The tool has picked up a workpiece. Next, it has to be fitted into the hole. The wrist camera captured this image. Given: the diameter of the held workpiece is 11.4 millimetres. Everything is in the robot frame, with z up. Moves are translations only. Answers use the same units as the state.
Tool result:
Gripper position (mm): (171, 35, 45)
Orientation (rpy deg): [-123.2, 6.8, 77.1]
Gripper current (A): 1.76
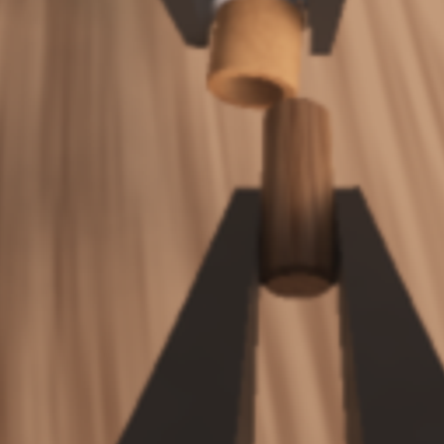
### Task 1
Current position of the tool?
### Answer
(171, 35, 45)
